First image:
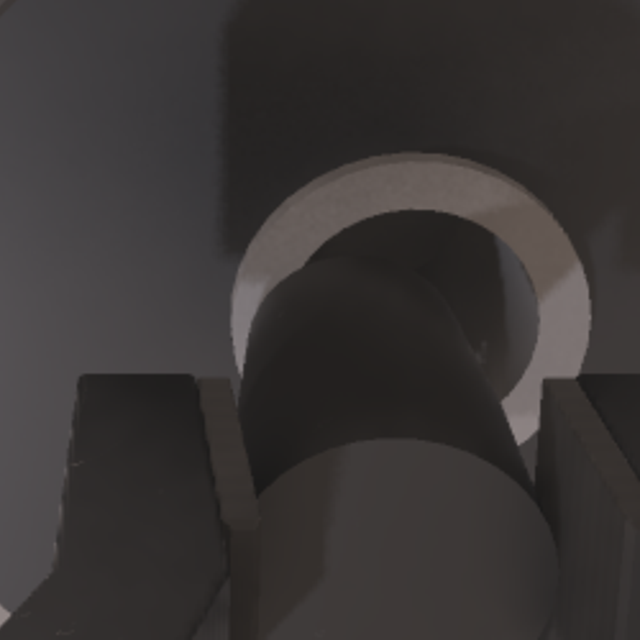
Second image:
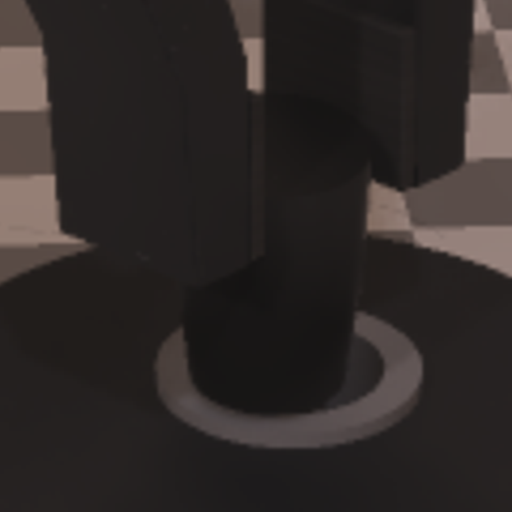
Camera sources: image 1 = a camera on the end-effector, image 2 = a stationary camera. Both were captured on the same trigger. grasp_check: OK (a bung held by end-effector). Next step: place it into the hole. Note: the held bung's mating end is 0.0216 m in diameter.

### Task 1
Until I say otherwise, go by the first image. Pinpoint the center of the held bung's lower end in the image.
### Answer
(352, 348)

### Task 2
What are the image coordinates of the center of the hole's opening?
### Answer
(410, 326)

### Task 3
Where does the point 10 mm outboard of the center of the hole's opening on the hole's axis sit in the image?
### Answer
(430, 385)

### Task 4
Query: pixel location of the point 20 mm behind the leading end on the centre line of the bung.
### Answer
(377, 489)

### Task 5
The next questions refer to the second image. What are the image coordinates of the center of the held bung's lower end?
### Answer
(267, 371)

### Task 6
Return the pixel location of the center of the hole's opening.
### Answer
(289, 366)

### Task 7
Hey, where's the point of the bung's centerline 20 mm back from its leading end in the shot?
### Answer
(269, 222)

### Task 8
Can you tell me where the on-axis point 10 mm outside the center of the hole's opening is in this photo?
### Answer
(290, 290)

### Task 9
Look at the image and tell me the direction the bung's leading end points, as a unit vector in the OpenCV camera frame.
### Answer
[-0.05, 0.77, 0.64]

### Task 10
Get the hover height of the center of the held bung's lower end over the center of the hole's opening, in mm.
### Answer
2

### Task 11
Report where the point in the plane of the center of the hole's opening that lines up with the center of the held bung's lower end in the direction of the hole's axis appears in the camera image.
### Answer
(267, 385)

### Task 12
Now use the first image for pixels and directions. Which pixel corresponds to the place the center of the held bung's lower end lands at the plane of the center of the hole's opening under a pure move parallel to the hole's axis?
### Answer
(350, 338)

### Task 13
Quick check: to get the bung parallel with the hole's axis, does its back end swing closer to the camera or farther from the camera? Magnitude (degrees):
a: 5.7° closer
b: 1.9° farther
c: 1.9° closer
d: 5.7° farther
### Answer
c

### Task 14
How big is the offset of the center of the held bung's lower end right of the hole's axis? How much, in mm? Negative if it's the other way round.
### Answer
-5

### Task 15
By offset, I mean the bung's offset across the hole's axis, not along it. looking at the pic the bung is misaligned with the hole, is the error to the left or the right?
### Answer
to the left

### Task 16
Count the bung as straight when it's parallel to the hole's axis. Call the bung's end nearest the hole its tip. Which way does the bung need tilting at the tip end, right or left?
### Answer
Left

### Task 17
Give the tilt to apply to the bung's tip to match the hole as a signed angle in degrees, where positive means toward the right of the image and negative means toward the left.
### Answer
-2.9°

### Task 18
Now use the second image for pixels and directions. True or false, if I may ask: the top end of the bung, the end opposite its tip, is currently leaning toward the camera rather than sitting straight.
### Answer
True
